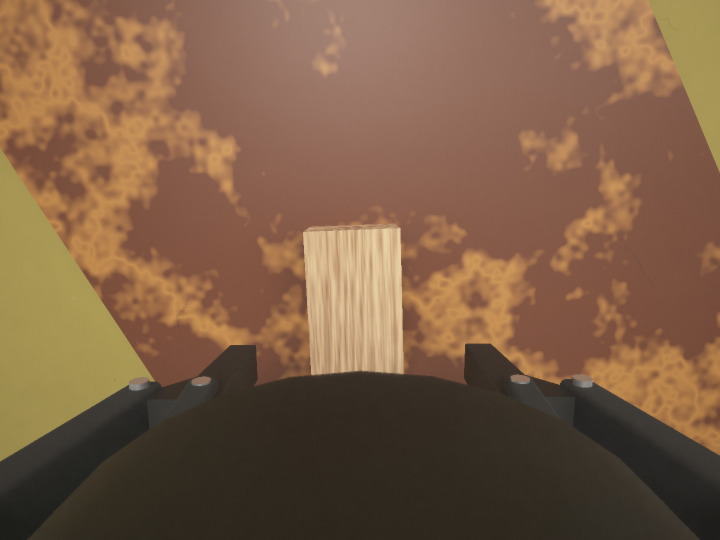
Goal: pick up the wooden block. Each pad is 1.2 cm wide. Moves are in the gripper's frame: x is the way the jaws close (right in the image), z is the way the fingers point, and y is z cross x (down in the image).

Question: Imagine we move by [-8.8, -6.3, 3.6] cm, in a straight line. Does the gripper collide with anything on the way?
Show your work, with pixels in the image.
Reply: Path of the gripper's tip: [360, 362] to [125, 170]
Height above the table: 4.2 cm to 0.6 cm
After 5.8 cm, a finger hits the wooden block at [350, 272].
Answer: Yes.

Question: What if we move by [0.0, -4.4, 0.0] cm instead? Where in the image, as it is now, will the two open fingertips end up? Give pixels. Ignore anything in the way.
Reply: [250, 227] and [468, 226]

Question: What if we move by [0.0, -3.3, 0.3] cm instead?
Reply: [254, 258] and [465, 257]

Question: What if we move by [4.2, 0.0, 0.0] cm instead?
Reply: [385, 362] and [593, 360]

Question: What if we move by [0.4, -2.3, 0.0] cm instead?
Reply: [267, 294] and [480, 292]
